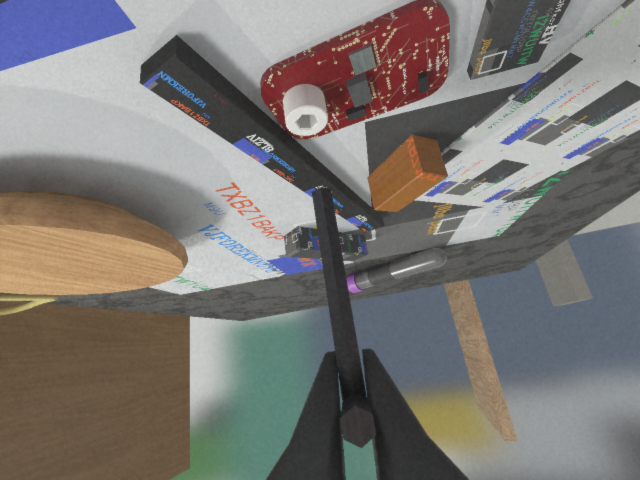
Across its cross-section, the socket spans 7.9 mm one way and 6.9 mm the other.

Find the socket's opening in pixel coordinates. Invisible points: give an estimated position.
(307, 122)
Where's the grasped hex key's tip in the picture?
(321, 191)
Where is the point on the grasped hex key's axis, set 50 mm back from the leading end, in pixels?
(347, 356)
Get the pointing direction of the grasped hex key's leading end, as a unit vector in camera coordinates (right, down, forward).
[-0.14, -0.93, 0.33]
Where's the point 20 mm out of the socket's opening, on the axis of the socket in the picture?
(314, 171)
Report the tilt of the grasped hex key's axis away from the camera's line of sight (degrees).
61.8 degrees
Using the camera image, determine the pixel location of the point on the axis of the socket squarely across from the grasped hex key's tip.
(318, 192)
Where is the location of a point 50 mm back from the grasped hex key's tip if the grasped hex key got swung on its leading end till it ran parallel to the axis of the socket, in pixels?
(347, 356)
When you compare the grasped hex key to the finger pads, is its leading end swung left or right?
left
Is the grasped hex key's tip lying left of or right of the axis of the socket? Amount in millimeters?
right, 1.2 mm
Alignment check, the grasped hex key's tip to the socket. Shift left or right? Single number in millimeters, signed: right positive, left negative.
-1.2
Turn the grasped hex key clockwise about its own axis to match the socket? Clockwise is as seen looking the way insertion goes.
no
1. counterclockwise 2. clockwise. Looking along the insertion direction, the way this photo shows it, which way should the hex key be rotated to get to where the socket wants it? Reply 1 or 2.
1
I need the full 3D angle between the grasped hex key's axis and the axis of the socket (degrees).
0.0 degrees
